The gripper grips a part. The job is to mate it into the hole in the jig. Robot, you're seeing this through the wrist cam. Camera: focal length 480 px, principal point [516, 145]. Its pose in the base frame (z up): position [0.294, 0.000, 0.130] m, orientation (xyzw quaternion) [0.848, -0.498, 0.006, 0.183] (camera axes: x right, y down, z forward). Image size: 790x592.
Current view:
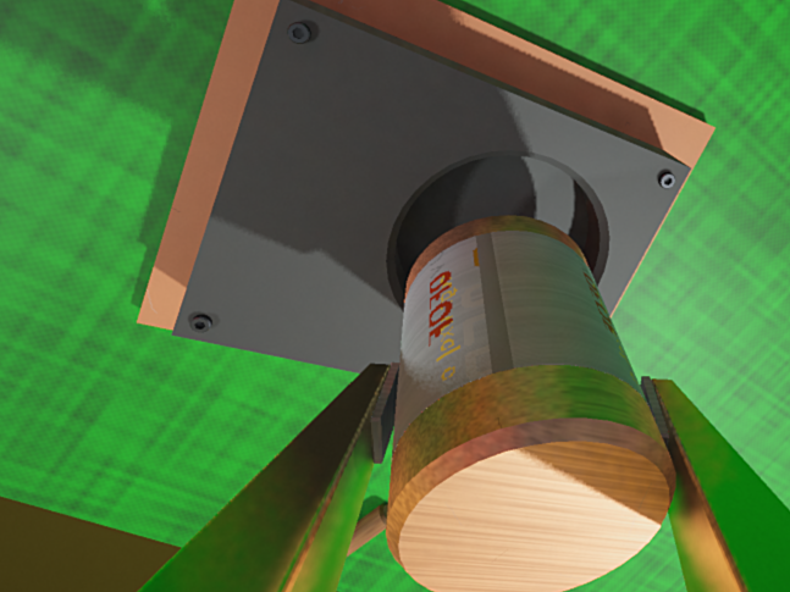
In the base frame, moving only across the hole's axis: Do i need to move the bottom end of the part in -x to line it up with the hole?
No

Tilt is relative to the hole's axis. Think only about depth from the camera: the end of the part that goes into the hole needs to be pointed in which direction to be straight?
Away from the camera

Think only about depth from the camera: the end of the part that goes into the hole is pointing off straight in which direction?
Toward the camera

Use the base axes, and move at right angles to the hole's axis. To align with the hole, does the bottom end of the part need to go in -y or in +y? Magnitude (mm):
+y, 1.3 mm

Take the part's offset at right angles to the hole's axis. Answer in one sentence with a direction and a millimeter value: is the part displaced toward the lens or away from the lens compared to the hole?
It is displaced 5.1 mm away from the lens.

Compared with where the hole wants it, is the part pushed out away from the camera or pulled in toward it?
Pushed out

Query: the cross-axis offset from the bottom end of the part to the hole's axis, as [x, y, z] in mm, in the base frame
[5.9, 1.3, 0.0]

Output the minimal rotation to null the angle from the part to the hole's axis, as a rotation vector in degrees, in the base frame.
[-2, 8, 0]

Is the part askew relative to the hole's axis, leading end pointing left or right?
Right

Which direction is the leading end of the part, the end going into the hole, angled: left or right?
right

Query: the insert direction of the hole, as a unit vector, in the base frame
[0.00, 0.00, -1.00]

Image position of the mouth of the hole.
[502, 257]

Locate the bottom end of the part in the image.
[498, 287]

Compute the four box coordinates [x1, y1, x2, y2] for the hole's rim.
[394, 158, 602, 344]

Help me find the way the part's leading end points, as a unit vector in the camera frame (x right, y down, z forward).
[-0.15, -0.43, 0.89]

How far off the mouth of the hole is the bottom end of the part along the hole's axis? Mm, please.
4.7 mm

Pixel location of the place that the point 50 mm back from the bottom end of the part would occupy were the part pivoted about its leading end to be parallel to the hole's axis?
[548, 468]

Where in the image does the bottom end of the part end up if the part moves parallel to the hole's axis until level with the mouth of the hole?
[495, 276]

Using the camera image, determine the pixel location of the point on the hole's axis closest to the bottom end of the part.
[505, 266]
